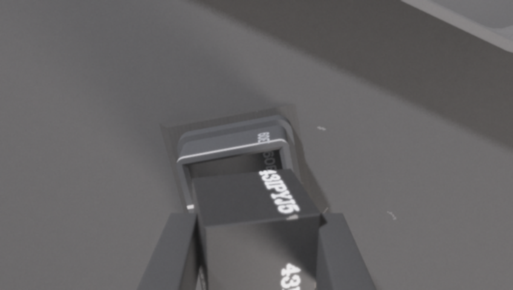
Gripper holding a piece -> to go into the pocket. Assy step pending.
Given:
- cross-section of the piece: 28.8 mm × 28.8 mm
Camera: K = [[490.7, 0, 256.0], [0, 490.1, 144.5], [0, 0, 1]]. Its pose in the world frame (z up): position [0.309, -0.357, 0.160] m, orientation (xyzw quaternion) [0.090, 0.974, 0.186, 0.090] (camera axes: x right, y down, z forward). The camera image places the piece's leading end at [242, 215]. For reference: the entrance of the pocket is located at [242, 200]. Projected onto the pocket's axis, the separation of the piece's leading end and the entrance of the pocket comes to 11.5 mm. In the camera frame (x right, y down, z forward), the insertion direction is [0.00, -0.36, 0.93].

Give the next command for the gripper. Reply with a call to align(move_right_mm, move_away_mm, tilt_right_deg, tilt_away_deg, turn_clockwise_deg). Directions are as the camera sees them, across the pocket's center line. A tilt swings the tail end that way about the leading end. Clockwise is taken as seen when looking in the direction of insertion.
align(-0.3, 0.9, -13, -2, -11)
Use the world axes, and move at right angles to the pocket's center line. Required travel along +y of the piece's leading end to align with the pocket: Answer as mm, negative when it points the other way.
1
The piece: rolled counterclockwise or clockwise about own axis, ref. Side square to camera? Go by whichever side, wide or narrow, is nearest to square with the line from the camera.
clockwise
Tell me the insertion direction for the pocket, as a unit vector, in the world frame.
[0.15, 0.00, -0.99]
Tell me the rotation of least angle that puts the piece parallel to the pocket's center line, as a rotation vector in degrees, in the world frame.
[5, 12, 1]
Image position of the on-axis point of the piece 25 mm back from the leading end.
[262, 266]
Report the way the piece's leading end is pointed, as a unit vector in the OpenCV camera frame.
[-0.23, -0.39, 0.89]
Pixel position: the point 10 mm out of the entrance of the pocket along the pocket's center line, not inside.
[241, 215]
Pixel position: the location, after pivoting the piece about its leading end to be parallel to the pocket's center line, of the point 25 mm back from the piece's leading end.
[240, 264]
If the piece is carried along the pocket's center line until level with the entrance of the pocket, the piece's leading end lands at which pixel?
[243, 198]
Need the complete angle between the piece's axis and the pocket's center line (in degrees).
13°
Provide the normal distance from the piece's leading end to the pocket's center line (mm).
1 mm
